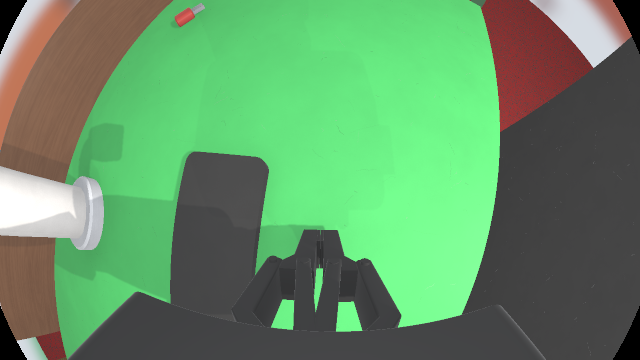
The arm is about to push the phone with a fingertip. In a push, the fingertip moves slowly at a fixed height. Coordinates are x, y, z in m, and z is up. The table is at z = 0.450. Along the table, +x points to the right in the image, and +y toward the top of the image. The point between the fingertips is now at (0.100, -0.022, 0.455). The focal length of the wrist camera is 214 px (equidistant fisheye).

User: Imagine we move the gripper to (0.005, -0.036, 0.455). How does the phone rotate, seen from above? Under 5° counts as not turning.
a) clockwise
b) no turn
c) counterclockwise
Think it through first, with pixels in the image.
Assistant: The push goes from (320, 243) to (197, 253).
In the image, it goes mostly left.
The center of mass is at (210, 251).
The push's line passes through the center of mass.
Pushing left, through the center of mass, slides it with almost no turn.
Answer: b
